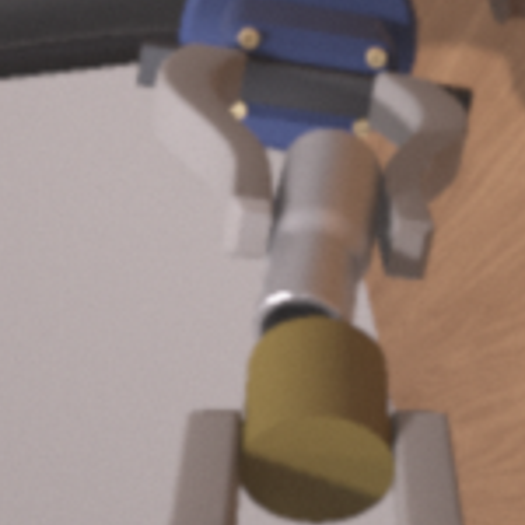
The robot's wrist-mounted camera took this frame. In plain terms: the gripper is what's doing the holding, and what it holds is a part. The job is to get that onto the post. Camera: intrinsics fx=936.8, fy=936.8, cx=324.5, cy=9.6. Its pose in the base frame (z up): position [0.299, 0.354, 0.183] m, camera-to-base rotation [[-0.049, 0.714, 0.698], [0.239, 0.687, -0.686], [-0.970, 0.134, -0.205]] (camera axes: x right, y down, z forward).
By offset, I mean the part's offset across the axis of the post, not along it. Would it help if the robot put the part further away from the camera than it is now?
Yes

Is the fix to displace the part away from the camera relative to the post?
Yes

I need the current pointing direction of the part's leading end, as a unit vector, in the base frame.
[0.32, -0.92, -0.24]

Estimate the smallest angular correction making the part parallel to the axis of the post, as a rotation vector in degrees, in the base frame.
[7, 2, 0]

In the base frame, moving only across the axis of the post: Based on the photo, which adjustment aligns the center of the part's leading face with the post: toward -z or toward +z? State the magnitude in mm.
3.3 mm +z

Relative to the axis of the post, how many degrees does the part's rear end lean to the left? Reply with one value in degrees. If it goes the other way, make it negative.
-6.9

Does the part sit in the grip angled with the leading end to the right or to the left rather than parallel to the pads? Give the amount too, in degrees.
0.0°

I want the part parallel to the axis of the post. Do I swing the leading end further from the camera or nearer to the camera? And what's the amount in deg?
1.0° nearer

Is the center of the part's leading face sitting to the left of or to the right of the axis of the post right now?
Right

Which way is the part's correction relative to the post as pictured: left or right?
Left

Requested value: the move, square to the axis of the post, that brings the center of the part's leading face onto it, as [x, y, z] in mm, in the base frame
[1.4, -0.9, 3.3]

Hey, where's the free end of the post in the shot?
(301, 334)

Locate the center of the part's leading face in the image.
(317, 368)

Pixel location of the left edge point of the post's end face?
(251, 324)

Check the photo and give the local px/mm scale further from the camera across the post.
4.6

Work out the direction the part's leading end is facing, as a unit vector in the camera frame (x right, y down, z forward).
[0.00, -0.44, 0.90]

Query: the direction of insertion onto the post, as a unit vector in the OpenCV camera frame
[0.12, -0.43, 0.89]

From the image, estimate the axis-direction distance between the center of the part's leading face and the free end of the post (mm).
7.7

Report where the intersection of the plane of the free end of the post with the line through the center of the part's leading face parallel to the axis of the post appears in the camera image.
(323, 330)

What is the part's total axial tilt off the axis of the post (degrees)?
6.9
